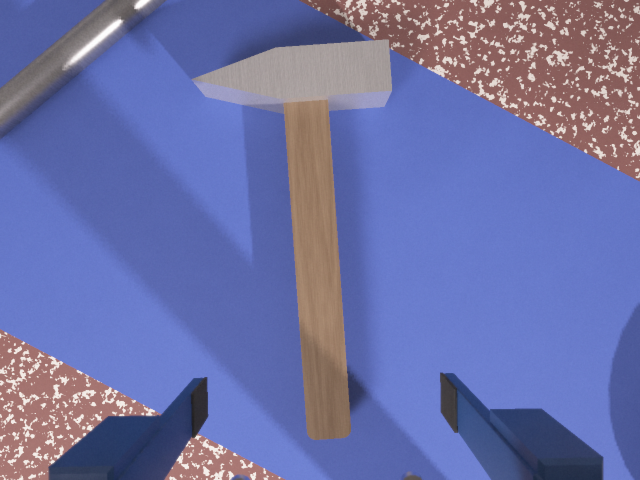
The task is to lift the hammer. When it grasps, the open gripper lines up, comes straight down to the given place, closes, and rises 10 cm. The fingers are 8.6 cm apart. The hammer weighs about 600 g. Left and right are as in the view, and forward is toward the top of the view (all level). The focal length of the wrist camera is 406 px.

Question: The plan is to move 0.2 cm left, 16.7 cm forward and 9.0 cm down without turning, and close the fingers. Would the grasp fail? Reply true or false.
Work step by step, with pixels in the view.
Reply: Open fingertips: (246, 52) and (393, 49)
Their height above the table: 1.3 cm
Way in: clear.
The fingers overlap it by 1.5 cm from their tips.
They meet a corner or a slope.
That's too steep for friction to hold.
Answer: true
